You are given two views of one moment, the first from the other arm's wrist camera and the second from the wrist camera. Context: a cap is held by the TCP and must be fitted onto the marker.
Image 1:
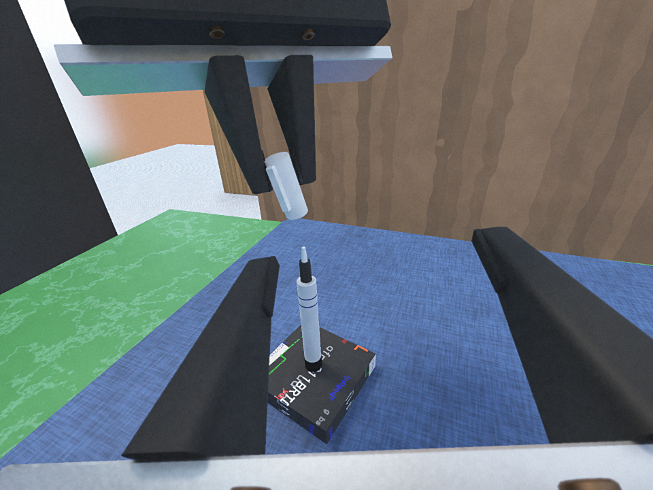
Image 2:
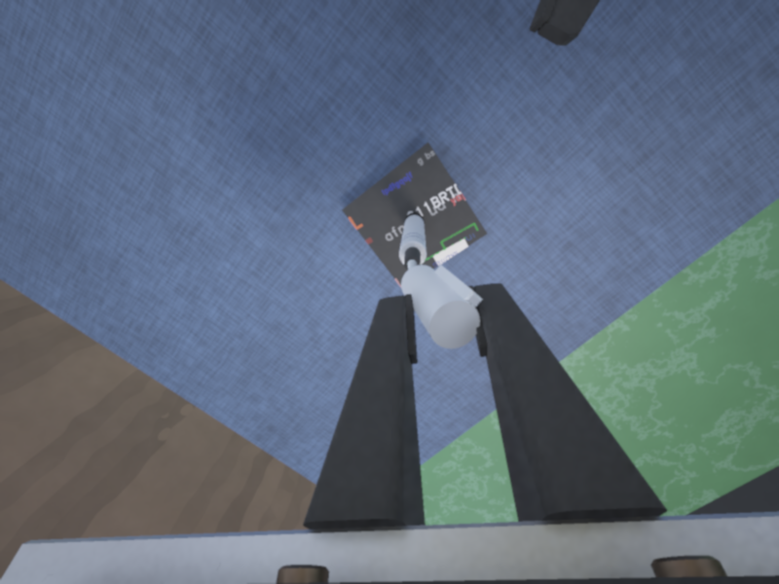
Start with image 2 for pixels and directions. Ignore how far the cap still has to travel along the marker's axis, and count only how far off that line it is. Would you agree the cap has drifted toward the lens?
Yes

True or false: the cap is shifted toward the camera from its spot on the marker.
True

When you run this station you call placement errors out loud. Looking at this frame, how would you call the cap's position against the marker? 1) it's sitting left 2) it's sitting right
2

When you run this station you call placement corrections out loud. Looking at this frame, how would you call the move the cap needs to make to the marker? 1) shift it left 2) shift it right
1

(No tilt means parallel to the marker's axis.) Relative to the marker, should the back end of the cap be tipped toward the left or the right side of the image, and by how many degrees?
Toward the left side, 14 degrees

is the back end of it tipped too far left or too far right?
right

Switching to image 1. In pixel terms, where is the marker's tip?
(303, 247)

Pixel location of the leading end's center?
(297, 213)

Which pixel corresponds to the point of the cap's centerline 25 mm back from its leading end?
(278, 164)

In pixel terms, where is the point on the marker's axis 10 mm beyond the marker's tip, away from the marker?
(302, 230)

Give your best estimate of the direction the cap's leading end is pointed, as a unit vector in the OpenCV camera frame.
[0.25, 0.77, 0.58]

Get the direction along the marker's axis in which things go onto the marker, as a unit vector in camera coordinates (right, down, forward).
[0.04, 0.87, 0.49]

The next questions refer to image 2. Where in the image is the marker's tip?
(411, 271)

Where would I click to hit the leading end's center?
(419, 283)

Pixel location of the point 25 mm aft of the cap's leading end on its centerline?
(449, 319)

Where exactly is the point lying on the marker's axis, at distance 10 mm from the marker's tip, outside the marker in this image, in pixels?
(411, 281)

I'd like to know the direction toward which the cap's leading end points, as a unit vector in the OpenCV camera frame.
[-0.17, -0.33, 0.93]

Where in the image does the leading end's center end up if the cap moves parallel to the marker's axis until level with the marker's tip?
(419, 261)

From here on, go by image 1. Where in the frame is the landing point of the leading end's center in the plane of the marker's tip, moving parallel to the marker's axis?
(300, 251)

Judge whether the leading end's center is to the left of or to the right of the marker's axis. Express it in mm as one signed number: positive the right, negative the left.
-1.6
